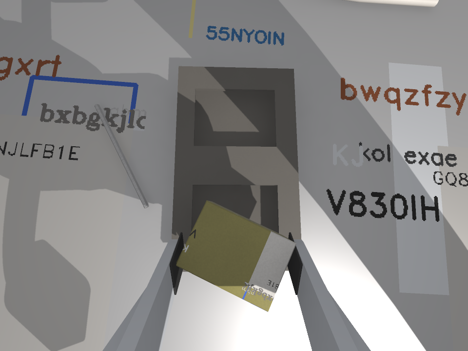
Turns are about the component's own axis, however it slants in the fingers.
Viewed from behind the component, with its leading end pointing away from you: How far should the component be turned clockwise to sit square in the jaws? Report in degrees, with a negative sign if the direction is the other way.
-25
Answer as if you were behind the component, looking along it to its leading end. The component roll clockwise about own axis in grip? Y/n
yes
